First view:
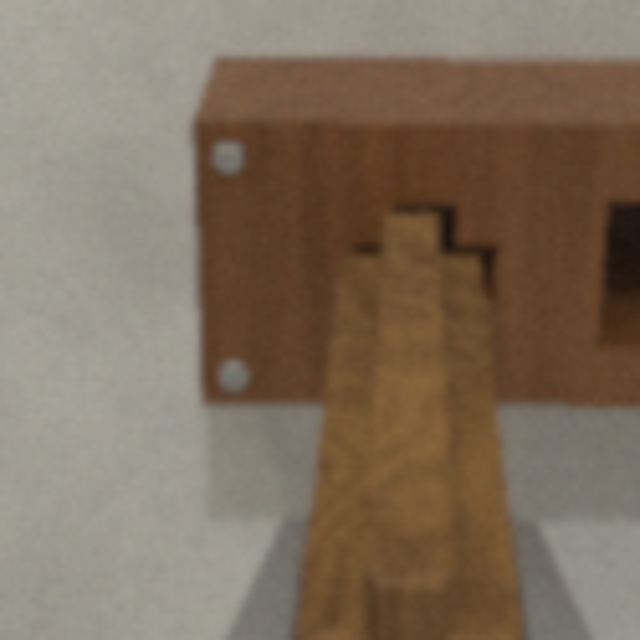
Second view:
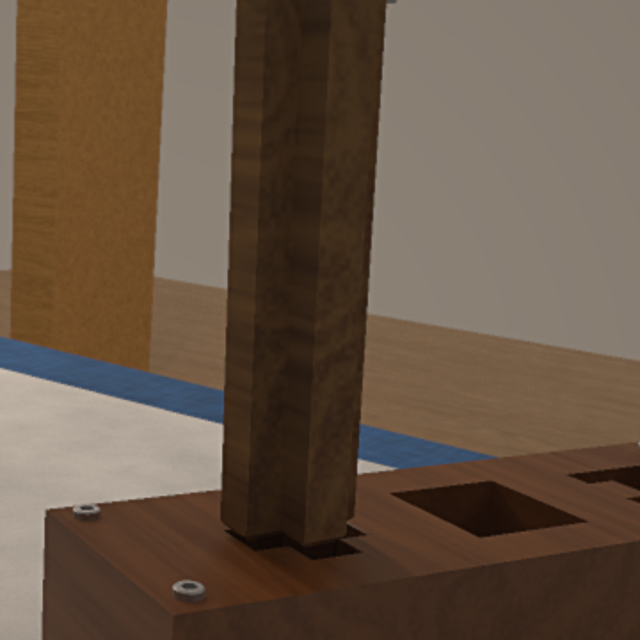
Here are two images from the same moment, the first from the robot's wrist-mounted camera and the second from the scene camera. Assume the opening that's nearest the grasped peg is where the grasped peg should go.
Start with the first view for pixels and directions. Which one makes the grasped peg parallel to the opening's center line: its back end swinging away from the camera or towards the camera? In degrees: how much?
away, 0.5°
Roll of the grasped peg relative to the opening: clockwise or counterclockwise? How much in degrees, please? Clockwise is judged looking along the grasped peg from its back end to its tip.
counterclockwise, 0.9°
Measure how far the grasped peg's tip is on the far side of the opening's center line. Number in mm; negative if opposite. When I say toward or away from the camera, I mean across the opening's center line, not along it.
-0.4
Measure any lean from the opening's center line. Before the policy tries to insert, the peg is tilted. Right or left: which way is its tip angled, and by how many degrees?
Right, 2.2 degrees
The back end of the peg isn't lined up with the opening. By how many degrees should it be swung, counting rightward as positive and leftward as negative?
+2.2°
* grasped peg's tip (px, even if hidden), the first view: [410, 277]
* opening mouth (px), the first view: [424, 274]
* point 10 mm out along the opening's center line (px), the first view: [426, 297]
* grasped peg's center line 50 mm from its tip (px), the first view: [409, 409]
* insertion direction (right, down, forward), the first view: [-0.02, -0.37, 0.93]
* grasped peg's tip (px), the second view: [287, 525]
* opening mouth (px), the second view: [297, 532]
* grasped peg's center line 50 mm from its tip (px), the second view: [301, 228]
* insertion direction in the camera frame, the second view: [-0.04, 0.96, 0.26]
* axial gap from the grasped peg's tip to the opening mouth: 1.5 mm
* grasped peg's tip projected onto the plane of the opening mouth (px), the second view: [286, 533]
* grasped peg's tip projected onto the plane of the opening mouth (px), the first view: [410, 273]
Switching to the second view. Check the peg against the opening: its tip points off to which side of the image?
Right
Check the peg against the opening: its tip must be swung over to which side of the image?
Left
